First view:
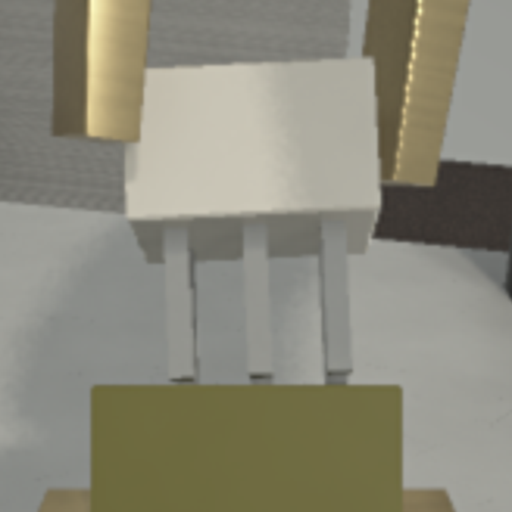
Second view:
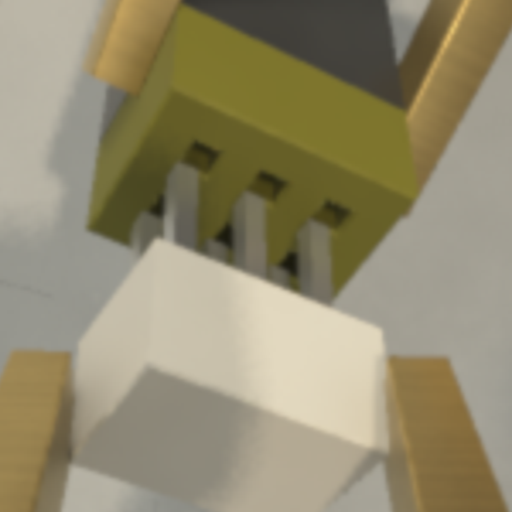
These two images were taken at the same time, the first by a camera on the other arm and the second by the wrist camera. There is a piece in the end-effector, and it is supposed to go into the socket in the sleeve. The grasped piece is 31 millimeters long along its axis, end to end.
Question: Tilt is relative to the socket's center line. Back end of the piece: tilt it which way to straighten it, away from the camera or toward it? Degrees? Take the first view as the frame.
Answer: Toward the camera, 4°

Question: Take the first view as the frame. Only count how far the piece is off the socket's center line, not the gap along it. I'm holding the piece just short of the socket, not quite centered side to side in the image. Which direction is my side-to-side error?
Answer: Rightward.

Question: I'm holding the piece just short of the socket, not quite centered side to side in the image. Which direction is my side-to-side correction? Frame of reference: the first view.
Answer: Leftward.

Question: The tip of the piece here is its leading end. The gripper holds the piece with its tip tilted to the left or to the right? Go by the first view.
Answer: The tip is tilted to the right.

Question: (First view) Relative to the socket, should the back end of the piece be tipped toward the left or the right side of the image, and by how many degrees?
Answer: Toward the right side, 2 degrees

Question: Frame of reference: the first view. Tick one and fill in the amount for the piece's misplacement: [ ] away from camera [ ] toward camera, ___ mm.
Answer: Away from camera, 1.4 mm
